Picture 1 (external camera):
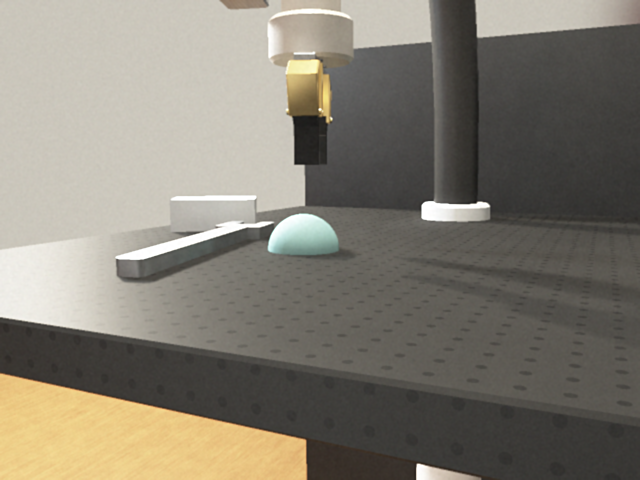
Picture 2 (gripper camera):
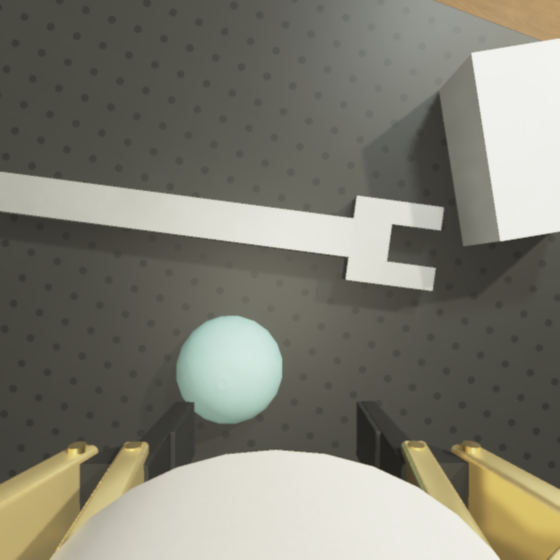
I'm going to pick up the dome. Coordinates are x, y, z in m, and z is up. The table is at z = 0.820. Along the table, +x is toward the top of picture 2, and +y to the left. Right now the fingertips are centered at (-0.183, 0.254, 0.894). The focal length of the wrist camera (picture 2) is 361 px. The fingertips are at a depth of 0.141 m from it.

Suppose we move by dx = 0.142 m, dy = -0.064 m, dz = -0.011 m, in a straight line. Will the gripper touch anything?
No

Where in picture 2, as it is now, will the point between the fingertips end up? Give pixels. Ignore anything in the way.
(429, 76)

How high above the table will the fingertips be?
0.063 m

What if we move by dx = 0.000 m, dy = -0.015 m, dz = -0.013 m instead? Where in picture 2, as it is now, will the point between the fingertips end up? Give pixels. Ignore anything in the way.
(311, 415)

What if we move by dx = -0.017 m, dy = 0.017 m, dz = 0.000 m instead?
(232, 471)

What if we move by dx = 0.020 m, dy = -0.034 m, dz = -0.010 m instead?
(357, 369)
